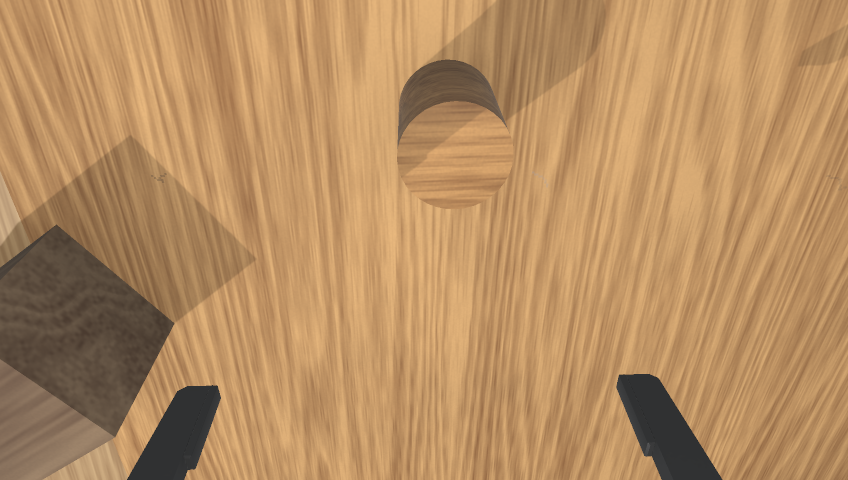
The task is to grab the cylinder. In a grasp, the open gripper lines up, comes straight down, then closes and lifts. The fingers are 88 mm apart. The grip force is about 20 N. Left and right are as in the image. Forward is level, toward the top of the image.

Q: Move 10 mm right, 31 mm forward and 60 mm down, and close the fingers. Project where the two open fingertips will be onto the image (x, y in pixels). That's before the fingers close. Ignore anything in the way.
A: [293, 149] and [605, 142]

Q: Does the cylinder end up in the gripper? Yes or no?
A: Yes

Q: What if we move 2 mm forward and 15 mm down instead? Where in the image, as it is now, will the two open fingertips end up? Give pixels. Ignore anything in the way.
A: [235, 340] and [599, 331]
